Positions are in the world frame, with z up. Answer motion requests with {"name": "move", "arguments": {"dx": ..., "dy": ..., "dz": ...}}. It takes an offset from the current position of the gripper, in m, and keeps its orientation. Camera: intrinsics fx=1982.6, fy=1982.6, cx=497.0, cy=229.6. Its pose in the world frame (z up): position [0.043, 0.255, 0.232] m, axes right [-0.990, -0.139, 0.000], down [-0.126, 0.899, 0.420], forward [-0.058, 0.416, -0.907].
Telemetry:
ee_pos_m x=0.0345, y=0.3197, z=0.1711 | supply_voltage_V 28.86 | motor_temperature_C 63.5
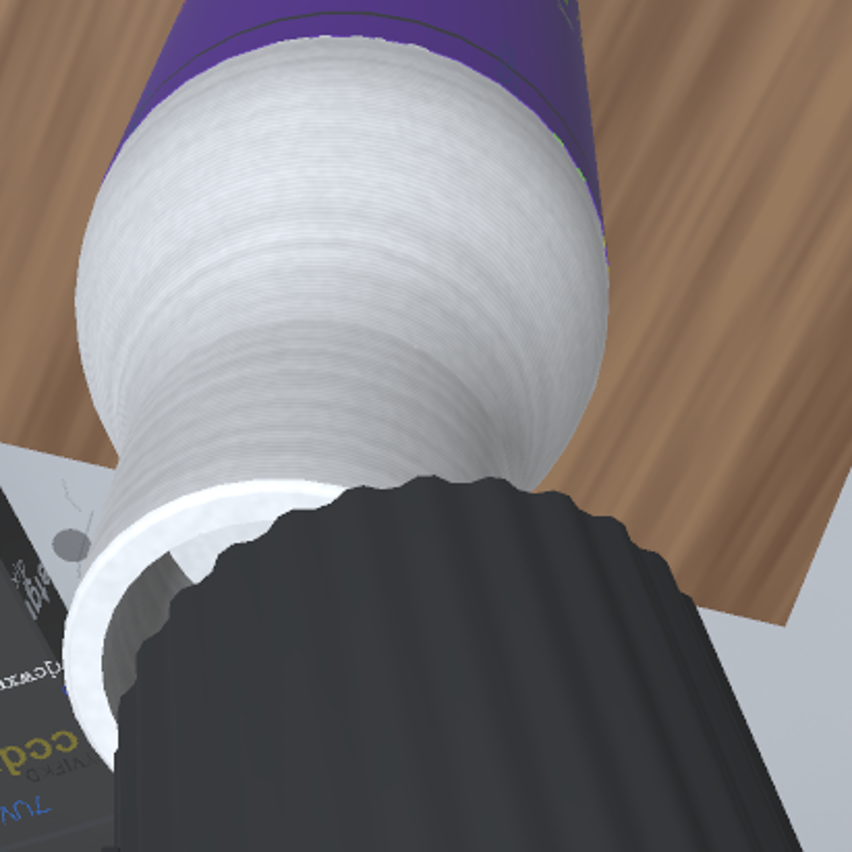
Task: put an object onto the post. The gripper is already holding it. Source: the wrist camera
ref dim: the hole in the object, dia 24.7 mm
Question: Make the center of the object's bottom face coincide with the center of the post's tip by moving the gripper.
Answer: {"name": "move", "arguments": {"dx": 0.0070, "dy": 0.0022, "dz": -0.0059}}
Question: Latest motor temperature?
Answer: 63.5 C
